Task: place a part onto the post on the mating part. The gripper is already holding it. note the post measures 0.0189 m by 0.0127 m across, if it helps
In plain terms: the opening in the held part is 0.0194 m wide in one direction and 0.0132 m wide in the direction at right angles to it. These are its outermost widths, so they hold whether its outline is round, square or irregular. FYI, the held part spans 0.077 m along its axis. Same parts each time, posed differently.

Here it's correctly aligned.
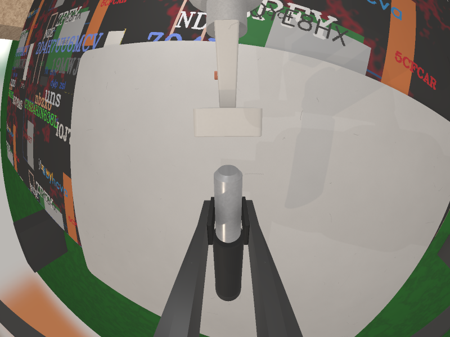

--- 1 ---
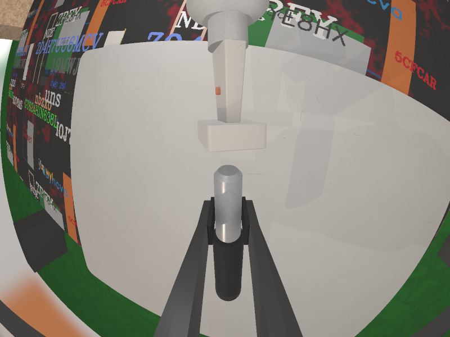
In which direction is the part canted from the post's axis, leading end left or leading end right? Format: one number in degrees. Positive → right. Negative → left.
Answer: 0
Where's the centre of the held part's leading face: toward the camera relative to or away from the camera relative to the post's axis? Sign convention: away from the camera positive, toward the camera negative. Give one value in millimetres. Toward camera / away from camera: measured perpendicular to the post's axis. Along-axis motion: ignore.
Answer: 5.4
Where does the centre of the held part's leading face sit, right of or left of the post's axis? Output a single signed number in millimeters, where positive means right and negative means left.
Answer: 0.2
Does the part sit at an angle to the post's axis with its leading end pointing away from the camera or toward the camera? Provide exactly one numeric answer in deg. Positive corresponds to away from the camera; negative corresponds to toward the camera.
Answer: 0
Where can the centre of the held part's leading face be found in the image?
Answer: (228,143)
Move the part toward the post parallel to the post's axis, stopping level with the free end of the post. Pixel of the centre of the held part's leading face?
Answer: (228,166)

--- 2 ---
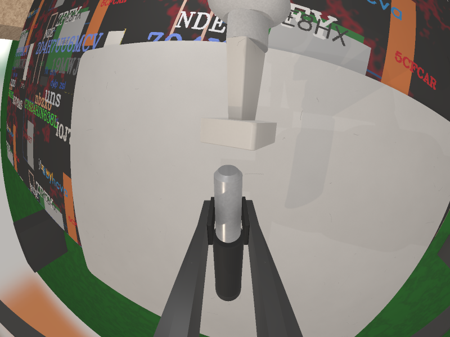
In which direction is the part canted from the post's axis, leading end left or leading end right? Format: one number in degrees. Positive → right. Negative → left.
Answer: -4
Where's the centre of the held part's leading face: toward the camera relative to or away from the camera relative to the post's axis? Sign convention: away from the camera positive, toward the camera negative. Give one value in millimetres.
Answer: 3.8
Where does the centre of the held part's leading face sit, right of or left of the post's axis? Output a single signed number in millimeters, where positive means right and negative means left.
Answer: 5.5
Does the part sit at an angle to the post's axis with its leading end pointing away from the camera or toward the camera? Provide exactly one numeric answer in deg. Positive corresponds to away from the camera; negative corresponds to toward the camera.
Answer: -2
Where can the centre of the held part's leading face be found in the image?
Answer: (240,142)
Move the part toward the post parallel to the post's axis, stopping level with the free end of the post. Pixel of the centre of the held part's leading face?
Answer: (240,167)

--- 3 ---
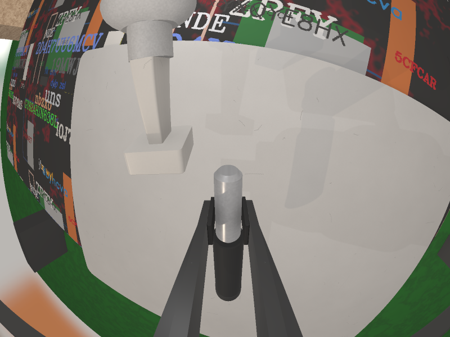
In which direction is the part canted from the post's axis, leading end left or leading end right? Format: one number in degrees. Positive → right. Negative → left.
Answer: 2
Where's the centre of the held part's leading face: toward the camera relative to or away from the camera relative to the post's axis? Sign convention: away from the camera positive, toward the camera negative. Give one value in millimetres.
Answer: 5.9
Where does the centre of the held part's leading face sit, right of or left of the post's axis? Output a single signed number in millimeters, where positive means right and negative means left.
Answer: -27.8
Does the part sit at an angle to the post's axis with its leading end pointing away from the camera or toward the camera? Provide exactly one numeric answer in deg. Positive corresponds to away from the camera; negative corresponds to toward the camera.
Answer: 11
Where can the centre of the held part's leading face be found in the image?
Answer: (164,157)
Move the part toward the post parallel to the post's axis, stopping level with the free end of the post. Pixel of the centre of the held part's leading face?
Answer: (165,169)

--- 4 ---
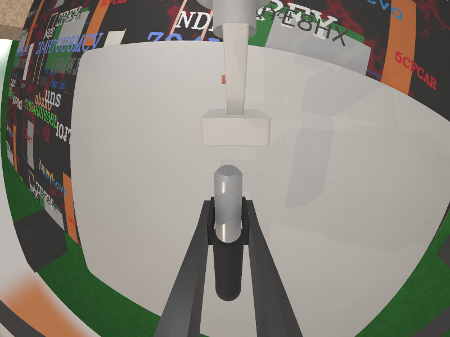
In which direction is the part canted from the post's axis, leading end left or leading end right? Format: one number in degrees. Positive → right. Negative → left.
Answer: 0
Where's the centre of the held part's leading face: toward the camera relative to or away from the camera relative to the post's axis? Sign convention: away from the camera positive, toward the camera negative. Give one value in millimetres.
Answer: -0.3
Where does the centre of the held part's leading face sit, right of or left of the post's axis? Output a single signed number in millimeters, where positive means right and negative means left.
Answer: 2.8
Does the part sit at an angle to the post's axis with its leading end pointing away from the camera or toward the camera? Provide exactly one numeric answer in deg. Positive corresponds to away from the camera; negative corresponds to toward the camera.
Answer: 5
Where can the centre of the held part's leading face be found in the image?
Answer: (234,135)
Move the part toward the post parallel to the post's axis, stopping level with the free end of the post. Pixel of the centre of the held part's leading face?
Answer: (234,170)

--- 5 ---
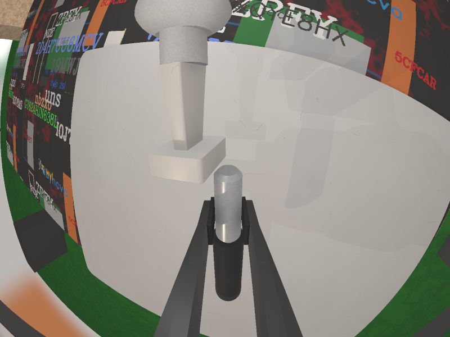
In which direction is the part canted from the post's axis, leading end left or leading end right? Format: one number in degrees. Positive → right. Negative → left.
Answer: 1
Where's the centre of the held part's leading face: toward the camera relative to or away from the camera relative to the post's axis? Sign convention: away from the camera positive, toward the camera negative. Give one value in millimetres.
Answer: 2.6
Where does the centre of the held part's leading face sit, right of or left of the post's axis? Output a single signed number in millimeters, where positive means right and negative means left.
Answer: -16.0
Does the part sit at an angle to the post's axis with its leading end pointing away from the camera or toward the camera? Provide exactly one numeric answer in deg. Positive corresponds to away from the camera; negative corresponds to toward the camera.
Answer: 6
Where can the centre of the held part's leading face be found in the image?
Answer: (191,165)
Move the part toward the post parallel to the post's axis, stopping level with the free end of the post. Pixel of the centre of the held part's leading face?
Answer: (191,169)

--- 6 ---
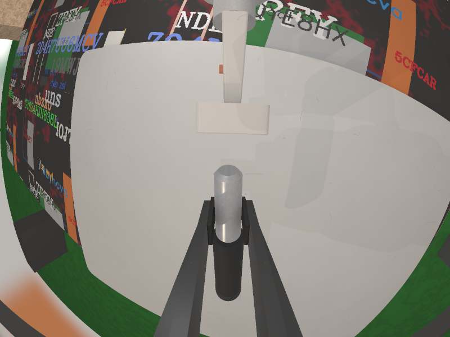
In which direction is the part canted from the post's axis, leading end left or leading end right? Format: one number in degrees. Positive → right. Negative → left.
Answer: -2
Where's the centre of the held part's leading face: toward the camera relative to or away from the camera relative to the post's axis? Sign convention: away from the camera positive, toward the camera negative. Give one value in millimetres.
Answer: -4.3
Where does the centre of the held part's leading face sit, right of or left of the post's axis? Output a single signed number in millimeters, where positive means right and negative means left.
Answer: 1.3
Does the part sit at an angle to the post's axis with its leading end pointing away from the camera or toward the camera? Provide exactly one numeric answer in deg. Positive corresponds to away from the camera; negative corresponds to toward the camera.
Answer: 0
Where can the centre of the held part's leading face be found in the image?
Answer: (231,128)
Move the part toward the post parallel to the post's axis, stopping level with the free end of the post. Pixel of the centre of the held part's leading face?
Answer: (231,173)

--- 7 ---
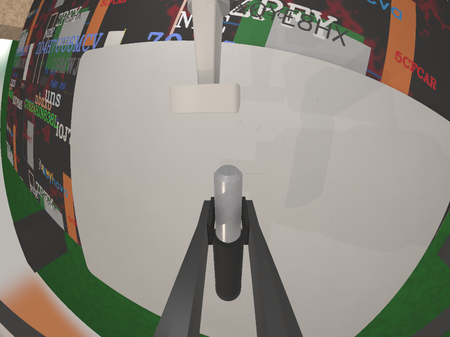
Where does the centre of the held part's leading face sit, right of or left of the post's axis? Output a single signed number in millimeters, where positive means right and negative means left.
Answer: -7.1
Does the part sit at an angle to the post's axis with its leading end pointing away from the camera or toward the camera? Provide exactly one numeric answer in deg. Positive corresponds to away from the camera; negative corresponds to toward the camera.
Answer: 4
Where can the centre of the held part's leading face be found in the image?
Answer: (210,109)
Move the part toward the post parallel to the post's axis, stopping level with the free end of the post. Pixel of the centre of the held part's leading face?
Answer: (211,170)
